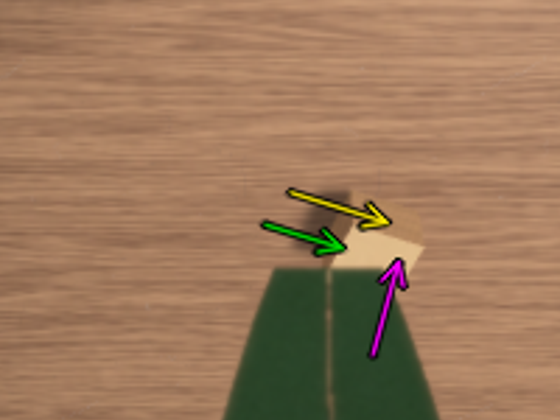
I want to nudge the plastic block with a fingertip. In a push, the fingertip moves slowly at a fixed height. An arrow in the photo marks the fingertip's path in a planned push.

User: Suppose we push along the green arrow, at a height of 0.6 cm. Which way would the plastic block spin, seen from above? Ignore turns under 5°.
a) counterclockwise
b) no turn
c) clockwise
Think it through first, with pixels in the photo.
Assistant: The push goes from (264, 224) to (341, 247).
In the photo, it goes mostly right.
The center of mass is at (371, 245). Projected to the push's height, it's at (370, 241).
The push's line passes below the center of mass.
Pushing right, below the center of mass, turns it counterclockwise.
Answer: a
